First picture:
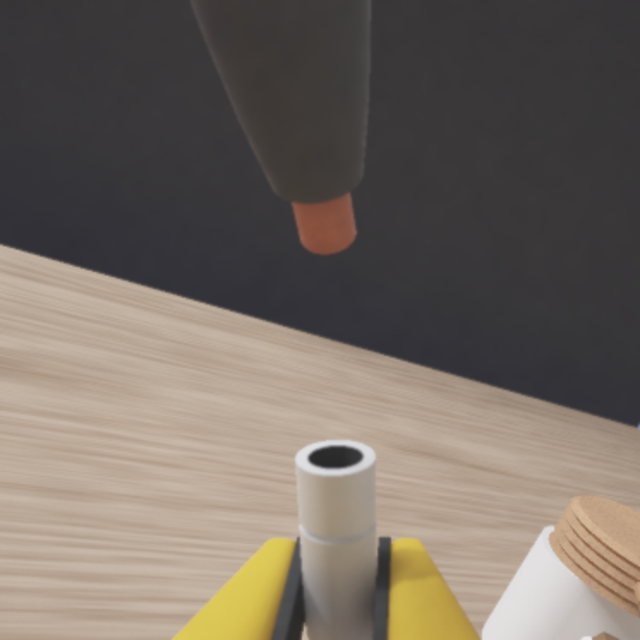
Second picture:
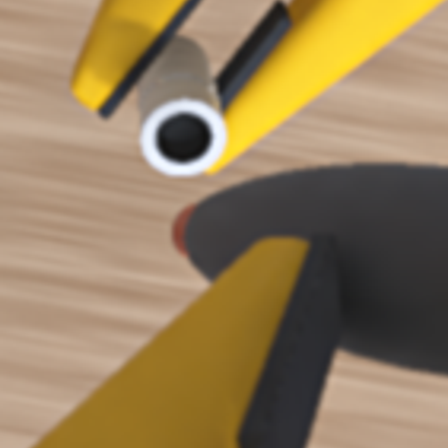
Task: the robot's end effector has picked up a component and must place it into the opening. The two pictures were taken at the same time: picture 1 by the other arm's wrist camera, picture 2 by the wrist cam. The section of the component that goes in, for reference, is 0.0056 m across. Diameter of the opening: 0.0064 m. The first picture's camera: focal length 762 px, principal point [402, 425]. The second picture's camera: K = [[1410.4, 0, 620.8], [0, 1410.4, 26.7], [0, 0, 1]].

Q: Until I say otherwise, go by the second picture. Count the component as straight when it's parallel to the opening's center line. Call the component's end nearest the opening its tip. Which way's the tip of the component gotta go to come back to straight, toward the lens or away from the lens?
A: Toward

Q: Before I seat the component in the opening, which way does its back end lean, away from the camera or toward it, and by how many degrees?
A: Toward the camera, by 17 degrees.

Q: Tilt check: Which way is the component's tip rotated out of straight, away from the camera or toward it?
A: The tip is rotated 17° away from the camera.

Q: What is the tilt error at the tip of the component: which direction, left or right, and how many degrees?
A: Left, 22°
